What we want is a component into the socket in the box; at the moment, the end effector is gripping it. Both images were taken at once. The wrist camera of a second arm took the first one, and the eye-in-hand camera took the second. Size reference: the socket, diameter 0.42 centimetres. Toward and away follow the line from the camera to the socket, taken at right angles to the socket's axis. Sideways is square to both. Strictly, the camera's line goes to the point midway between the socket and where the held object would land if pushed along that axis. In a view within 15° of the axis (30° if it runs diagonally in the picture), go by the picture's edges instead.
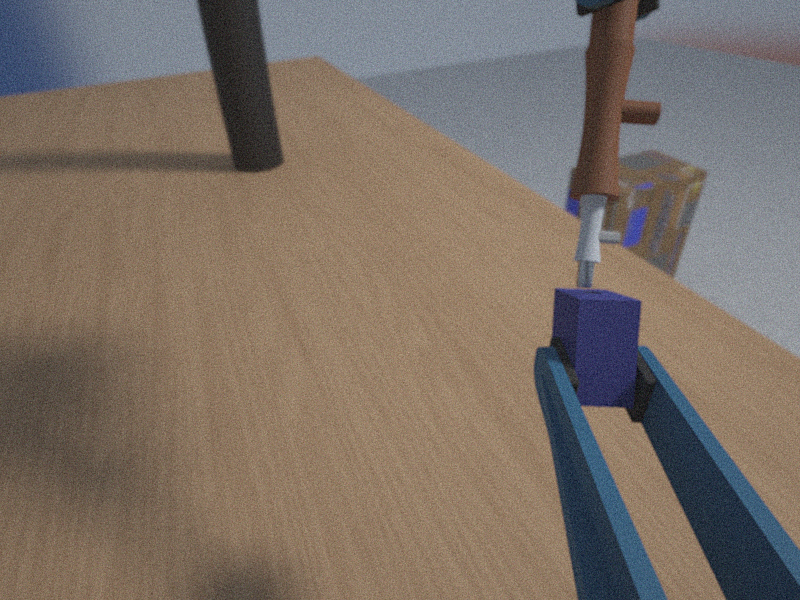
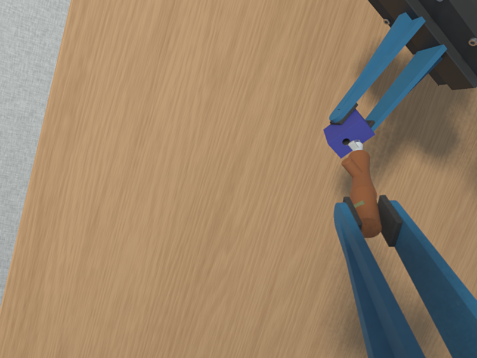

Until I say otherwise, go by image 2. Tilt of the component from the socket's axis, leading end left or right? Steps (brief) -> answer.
Leading end at (356,142)
50 mm back along its center line: (362,188)
If it were straight, that would be at (380,186)
The difference has a component of 17.0 px left
At about 2.39 px/mm, that's 17.0 / 2.39 = 7.1 mm
Its rear end leans asin(7.1 / 50) = 8° that way, so its leading end points right
=> Right

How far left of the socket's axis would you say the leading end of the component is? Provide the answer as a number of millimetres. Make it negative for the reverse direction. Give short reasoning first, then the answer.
Leading end at (356,142), socket at (346,141)
Gap along the axis ≈ 1.6 mm
Pushed straight in, it lands at (356,141)
Its miss has a component of 9.4 px right
Scale that way ≈ 1.81 px/mm
Offset = 9.4 / 1.81 = 5.2 mm
=> -5.2
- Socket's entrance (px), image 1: (592,292)
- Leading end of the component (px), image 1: (583,287)
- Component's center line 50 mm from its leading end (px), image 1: (606,76)
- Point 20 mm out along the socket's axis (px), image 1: (598,209)
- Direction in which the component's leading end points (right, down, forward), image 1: [-0.11, 0.99, 0.00]
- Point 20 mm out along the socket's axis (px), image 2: (352,156)
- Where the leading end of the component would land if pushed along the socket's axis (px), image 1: (583,294)
